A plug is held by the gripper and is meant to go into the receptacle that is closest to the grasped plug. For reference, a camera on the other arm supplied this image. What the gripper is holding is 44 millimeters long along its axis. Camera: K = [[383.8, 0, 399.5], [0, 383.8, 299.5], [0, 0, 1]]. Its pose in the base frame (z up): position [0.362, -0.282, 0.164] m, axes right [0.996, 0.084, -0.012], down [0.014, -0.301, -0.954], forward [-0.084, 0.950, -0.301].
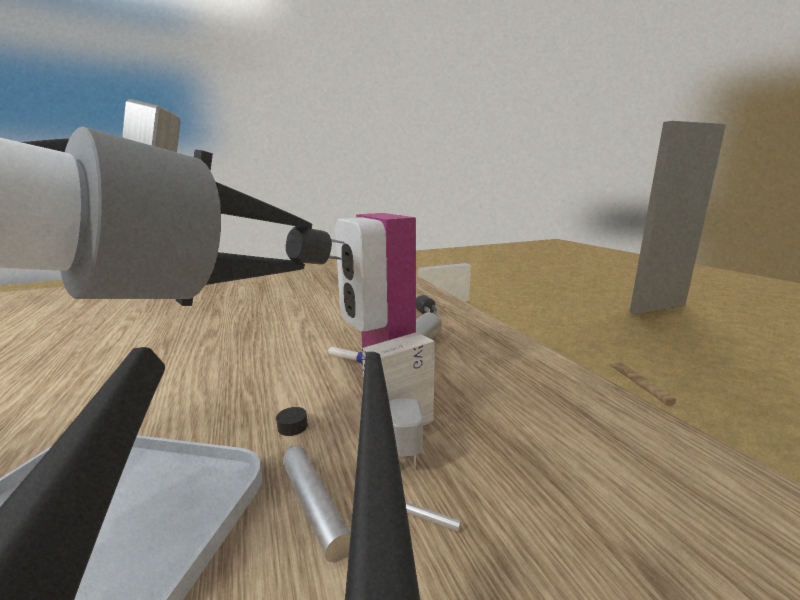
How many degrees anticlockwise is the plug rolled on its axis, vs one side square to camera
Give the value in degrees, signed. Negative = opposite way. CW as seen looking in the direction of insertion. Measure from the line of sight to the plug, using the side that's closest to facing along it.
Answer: -7
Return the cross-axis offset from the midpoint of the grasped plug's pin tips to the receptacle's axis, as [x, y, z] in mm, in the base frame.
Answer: [1.6, -2.2, -9.5]
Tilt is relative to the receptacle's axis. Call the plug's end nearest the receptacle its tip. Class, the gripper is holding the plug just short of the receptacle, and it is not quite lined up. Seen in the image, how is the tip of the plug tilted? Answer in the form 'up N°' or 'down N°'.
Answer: down 10°
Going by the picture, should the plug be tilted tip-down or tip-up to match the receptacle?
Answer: tip-up
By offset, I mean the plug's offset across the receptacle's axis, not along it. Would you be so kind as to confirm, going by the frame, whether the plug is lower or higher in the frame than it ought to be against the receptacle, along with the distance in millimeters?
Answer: Higher, 9.9 mm
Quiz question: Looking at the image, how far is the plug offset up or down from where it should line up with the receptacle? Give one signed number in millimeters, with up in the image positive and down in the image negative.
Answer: +9.9 mm
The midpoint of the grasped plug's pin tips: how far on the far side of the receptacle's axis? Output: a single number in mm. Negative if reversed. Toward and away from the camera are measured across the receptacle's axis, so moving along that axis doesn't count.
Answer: 0.7
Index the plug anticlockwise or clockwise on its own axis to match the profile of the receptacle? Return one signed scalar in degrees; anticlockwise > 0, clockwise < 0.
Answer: 4
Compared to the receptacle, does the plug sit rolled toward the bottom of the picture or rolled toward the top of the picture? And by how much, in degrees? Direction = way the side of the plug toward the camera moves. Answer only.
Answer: Down, 4°
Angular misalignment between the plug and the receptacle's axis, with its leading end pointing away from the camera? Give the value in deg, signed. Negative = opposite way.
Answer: 22
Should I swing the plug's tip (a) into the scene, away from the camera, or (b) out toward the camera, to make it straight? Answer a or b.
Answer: b
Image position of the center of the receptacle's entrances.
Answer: [347, 261]
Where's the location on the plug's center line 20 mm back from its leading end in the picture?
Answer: [320, 247]
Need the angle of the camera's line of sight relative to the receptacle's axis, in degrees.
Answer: 68°
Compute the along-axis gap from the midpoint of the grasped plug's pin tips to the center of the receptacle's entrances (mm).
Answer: 4.2 mm
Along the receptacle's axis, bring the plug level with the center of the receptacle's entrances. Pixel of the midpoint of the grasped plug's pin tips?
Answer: [345, 249]
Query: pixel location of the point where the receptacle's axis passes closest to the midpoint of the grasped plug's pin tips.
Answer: [342, 262]
